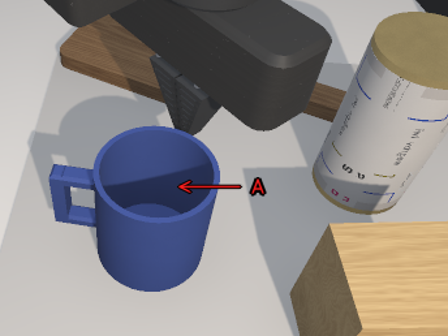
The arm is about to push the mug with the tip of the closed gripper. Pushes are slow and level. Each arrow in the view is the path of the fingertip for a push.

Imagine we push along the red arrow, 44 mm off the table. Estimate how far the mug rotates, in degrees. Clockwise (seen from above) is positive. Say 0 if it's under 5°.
-20
